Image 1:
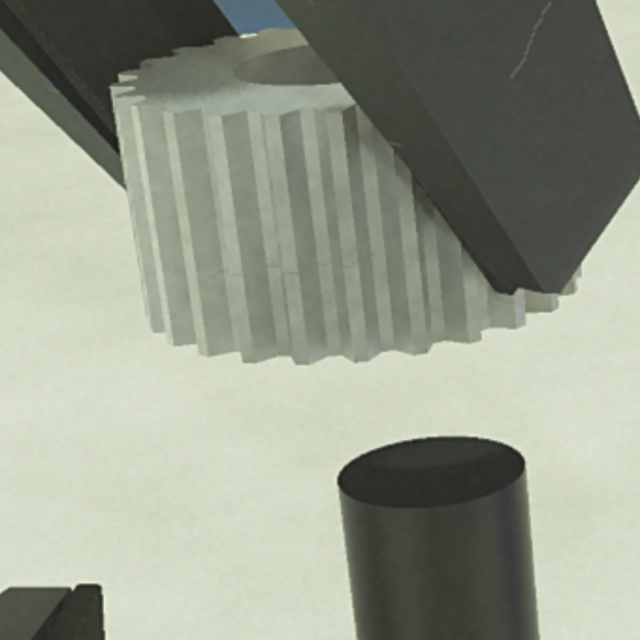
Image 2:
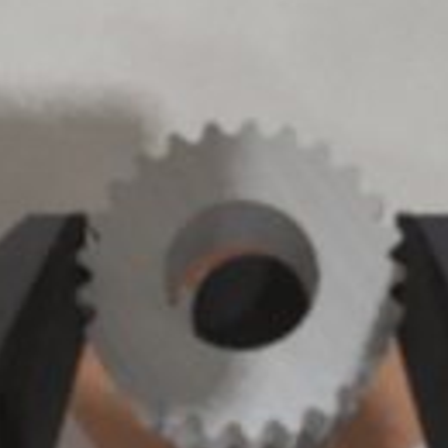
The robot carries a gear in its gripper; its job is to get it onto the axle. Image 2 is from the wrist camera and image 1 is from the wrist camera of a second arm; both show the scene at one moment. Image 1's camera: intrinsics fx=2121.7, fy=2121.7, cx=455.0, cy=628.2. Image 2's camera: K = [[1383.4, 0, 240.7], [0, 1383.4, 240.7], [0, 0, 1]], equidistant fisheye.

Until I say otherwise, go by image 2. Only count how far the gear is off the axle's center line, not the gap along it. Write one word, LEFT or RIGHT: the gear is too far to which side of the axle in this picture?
LEFT

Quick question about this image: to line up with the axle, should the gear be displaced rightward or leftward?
It should be displaced rightward.

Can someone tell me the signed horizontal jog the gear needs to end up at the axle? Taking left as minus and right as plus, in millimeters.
+1.3 mm

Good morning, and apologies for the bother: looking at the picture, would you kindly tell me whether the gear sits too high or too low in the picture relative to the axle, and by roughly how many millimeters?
Too low, by 3.3 mm
